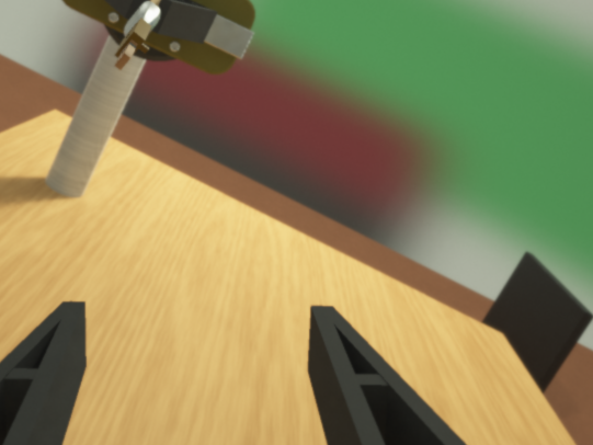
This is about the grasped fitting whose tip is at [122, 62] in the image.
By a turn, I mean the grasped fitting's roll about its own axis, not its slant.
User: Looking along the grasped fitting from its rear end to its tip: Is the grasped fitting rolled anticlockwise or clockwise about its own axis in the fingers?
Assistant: Anticlockwise

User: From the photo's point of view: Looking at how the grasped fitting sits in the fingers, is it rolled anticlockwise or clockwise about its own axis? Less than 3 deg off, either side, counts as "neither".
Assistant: Clockwise

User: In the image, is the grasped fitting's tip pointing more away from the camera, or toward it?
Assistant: Toward

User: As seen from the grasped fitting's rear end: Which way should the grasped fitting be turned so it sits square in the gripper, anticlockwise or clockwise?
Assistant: Clockwise

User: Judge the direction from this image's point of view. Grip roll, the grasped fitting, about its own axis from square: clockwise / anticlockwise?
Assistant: Clockwise
